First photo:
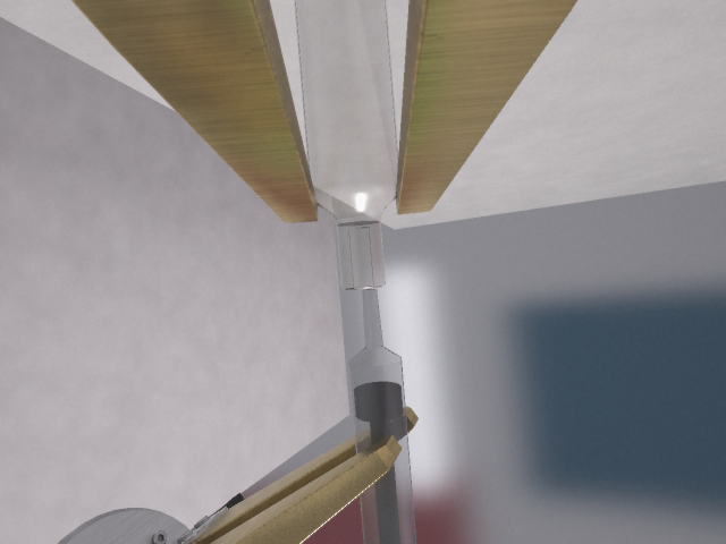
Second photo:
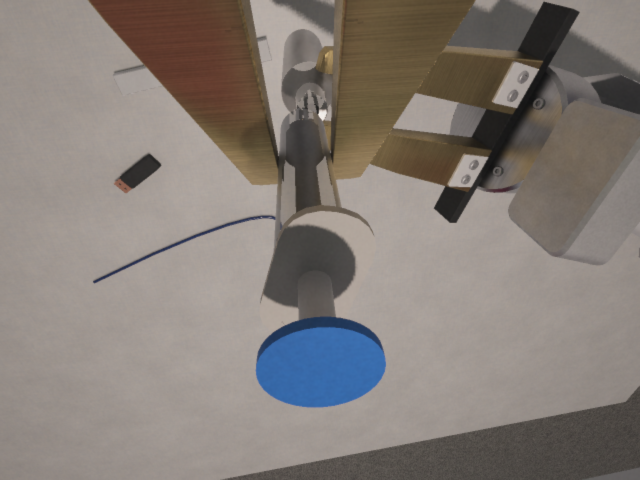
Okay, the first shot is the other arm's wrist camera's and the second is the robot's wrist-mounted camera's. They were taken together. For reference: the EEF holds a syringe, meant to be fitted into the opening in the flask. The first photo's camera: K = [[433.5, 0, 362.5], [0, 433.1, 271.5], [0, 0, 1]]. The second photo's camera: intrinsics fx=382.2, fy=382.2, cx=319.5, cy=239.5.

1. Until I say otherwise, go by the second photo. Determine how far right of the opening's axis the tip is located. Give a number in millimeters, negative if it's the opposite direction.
-3.5

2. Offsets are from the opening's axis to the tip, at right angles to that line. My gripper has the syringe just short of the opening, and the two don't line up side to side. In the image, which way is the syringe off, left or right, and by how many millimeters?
Left, 3.5 mm

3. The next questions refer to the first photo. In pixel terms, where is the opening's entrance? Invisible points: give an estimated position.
(363, 287)

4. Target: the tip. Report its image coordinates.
(369, 289)

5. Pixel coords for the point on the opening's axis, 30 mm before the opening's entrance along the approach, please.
(374, 418)

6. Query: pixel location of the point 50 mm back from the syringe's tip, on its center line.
(386, 499)

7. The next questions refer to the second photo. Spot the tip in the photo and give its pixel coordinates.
(301, 112)

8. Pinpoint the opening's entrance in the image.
(312, 110)

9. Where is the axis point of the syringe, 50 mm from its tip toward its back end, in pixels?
(307, 187)

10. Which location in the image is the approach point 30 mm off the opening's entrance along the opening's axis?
(317, 147)

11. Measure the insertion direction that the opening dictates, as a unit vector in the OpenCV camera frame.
[-0.06, -0.58, 0.81]

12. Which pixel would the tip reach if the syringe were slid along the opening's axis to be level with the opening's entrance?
(301, 112)

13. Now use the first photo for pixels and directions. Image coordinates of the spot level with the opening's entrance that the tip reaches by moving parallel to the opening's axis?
(369, 286)
